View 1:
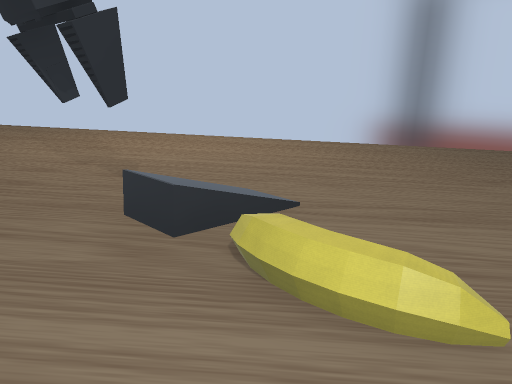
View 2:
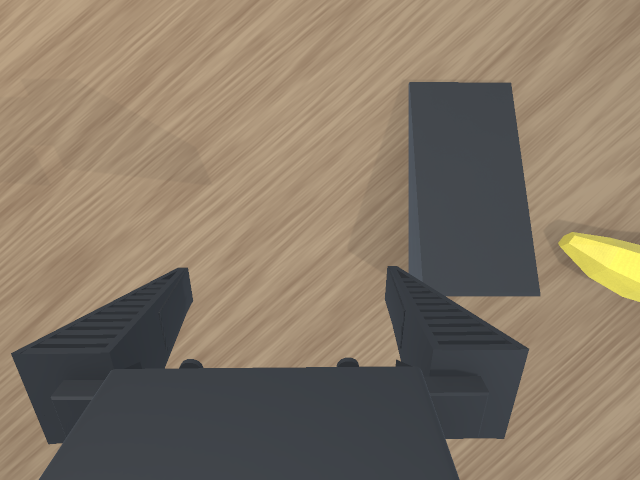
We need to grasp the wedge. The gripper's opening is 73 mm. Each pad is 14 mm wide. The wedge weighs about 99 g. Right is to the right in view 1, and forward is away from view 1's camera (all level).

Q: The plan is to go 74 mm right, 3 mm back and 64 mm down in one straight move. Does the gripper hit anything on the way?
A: Yes.
